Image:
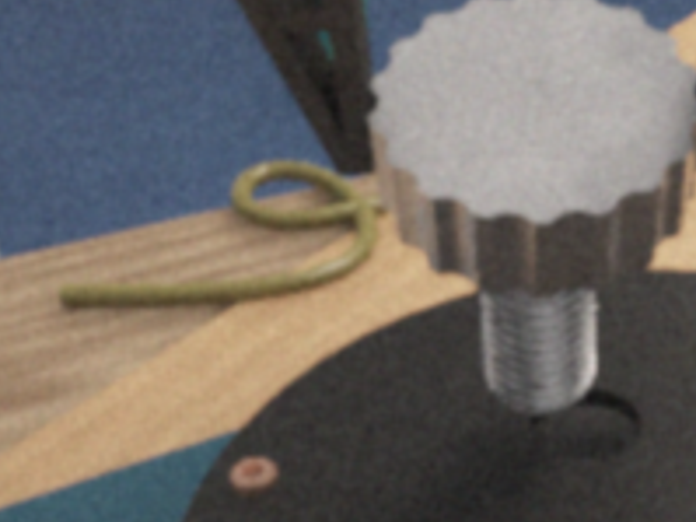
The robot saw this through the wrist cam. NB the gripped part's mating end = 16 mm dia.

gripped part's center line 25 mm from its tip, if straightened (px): (537, 220)
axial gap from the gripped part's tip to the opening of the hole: 11 mm
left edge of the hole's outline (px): (530, 422)
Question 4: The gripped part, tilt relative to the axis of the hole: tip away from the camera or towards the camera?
away
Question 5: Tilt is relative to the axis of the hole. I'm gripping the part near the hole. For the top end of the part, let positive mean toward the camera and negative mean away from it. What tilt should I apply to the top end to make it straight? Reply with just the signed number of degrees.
-17
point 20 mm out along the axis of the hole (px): (587, 311)
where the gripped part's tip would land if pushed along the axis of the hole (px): (540, 429)
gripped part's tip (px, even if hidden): (539, 370)
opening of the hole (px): (586, 422)
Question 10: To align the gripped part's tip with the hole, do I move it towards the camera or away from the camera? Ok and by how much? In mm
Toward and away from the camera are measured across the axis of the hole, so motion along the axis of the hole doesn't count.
2 mm away
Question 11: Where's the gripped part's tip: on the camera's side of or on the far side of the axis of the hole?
camera's side
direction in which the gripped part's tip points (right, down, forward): [0.01, 0.64, 0.77]
